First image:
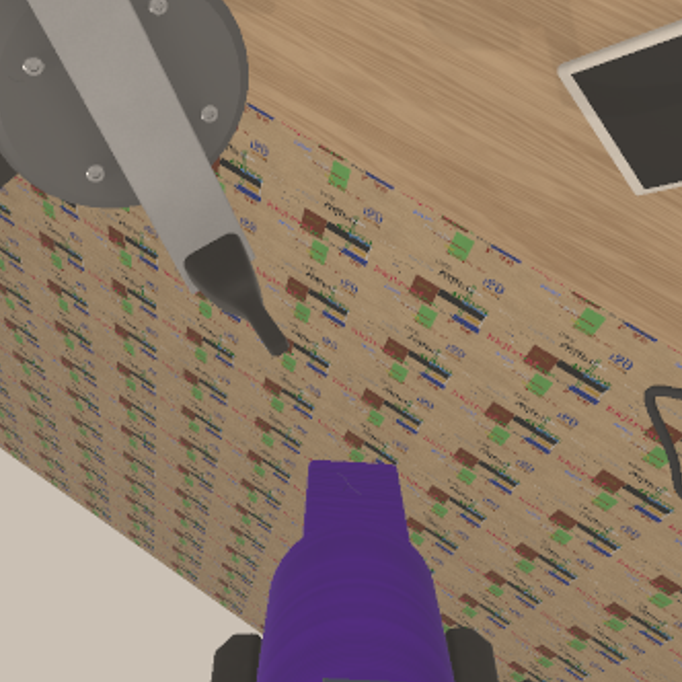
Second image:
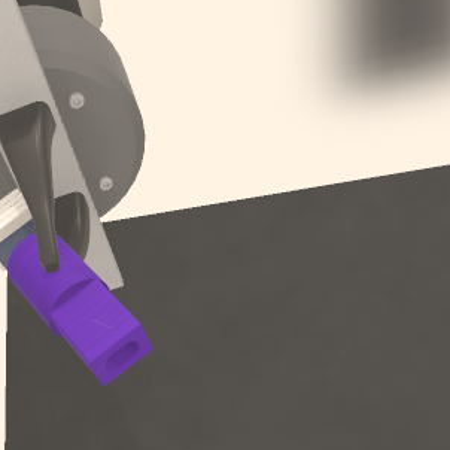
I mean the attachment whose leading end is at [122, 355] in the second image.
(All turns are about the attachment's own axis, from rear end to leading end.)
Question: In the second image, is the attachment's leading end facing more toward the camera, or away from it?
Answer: Toward
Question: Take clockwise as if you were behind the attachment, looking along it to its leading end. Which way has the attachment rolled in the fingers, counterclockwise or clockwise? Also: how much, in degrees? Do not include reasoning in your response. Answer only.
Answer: Clockwise, 5 degrees
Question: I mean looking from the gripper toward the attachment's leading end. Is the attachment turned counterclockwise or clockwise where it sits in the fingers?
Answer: Clockwise
